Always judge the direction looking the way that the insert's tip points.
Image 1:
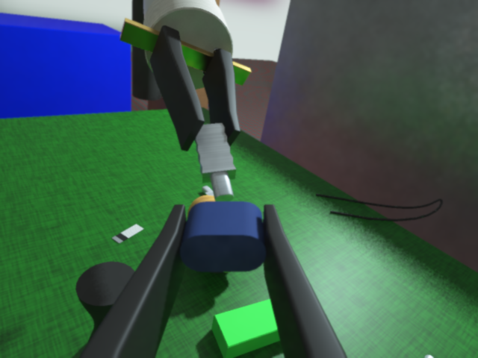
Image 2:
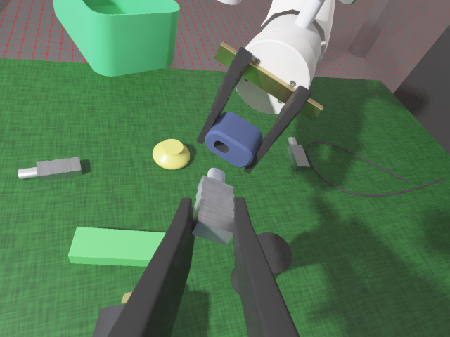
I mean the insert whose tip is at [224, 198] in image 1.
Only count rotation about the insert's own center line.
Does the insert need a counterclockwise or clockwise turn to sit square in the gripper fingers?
counterclockwise
